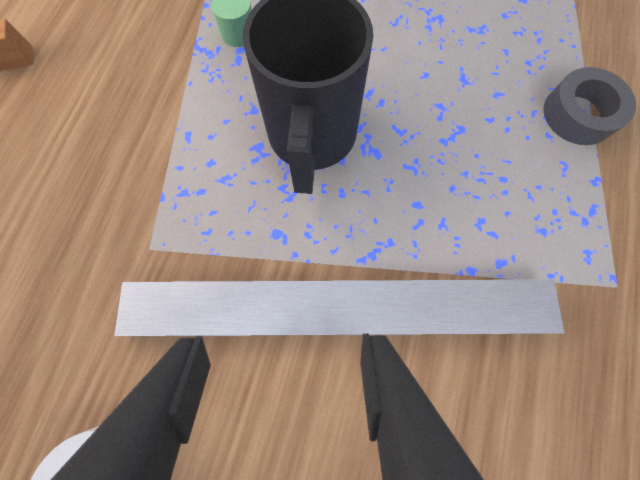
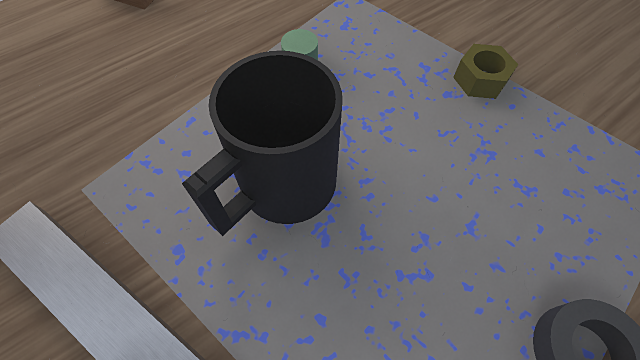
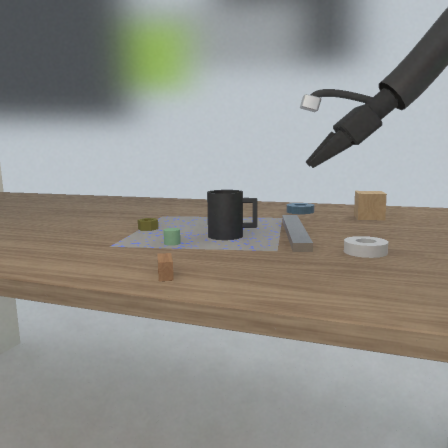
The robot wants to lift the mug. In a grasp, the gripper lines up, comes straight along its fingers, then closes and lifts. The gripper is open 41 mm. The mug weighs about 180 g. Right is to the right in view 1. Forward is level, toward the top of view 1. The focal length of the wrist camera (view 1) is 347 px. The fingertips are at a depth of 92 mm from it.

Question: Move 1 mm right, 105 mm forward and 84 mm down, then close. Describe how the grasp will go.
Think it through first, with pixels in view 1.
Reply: Open fingertips: (270, 155) and (341, 154)
Their height above the table: 52 mm
Way in: clear.
The fingers overlap it by 19 mm from their tips.
Width at the pads: 11 mm
Once gripped, the pads press on it head-on.
Weight: about 180 g
Center of mass: (309, 104)
The pads can hold that.
Answer: It's held firmly, and lifts cleanly.

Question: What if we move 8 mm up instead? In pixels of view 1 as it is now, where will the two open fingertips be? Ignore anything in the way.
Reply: (196, 351) and (364, 348)

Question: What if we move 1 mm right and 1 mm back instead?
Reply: (210, 355) and (365, 353)

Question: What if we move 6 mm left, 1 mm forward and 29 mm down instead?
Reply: (216, 344) and (334, 342)

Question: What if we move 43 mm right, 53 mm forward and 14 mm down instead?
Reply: (358, 186) and (476, 185)

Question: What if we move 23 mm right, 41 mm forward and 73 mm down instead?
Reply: (307, 259) and (389, 258)

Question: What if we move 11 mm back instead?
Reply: (203, 393) and (362, 390)

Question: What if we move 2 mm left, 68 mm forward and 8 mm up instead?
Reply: (212, 111) and (350, 109)
